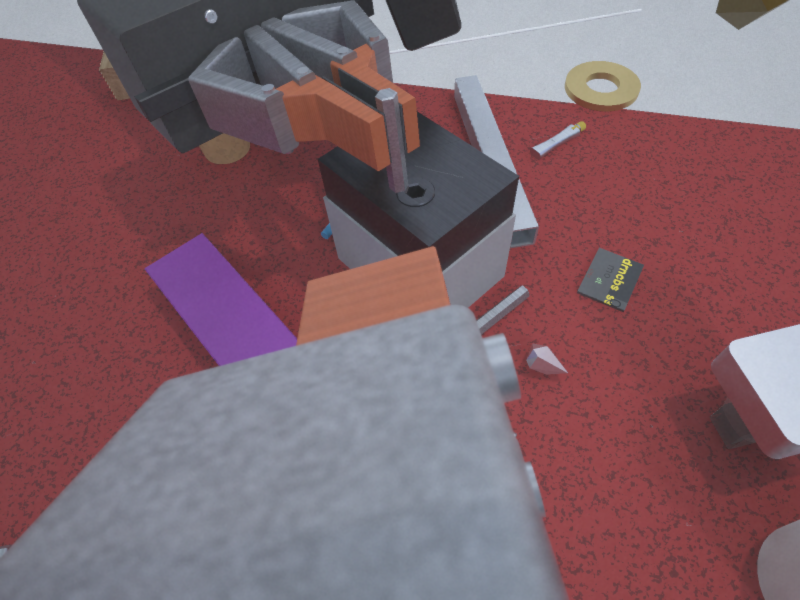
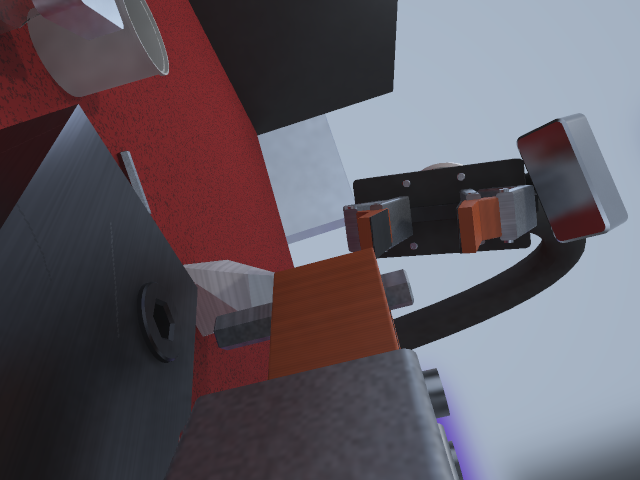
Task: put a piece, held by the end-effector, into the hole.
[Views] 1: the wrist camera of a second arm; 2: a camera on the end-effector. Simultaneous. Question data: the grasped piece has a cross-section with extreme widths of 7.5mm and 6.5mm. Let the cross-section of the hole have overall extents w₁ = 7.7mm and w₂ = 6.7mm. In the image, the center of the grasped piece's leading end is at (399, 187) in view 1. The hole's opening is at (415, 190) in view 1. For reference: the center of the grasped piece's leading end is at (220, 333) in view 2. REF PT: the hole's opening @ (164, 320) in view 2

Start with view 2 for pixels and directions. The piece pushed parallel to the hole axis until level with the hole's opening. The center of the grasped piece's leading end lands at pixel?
(183, 345)
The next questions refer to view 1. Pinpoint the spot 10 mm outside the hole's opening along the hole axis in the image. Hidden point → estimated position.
(414, 172)
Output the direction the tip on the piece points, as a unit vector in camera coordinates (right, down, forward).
[0.11, 0.61, 0.78]
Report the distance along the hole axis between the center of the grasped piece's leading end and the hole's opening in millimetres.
7.8 mm
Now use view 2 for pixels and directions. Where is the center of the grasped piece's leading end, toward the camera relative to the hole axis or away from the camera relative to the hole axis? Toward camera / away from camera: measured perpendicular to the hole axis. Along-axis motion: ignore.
Away
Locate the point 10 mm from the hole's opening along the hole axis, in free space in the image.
(213, 304)
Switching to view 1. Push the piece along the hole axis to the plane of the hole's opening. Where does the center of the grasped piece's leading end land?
(400, 201)
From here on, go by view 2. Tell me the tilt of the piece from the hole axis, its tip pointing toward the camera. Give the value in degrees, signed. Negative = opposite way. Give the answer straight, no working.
-5
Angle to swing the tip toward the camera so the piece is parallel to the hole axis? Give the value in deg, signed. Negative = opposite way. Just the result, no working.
5
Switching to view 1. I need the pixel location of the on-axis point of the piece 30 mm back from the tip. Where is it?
(389, 119)
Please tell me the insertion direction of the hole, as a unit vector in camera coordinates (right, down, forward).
[0.05, 0.54, 0.84]
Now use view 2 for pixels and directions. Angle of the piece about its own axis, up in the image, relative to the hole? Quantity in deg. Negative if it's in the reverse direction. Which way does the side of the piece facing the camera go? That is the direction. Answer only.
3
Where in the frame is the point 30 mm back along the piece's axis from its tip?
(361, 298)
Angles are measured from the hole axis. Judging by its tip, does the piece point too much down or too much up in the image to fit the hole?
up
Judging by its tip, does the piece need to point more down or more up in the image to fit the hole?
down
